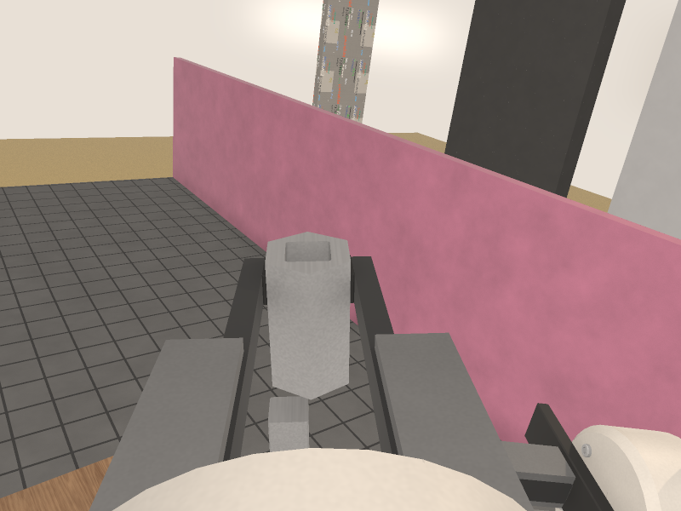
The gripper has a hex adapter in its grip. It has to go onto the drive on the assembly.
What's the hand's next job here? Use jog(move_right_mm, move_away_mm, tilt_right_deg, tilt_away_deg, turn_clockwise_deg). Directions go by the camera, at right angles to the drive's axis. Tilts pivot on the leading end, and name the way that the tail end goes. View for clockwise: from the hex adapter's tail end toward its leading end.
jog(-7.4, -4.1, 0, 3, 0)
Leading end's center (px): (310, 371)
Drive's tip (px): (288, 409)
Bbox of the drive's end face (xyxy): [267, 395, 308, 423]
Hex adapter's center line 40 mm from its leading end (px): (308, 261)
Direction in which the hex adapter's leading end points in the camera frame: [-0.01, 0.89, 0.45]
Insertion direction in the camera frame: [-0.01, 0.91, 0.40]
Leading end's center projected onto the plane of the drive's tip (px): (311, 399)
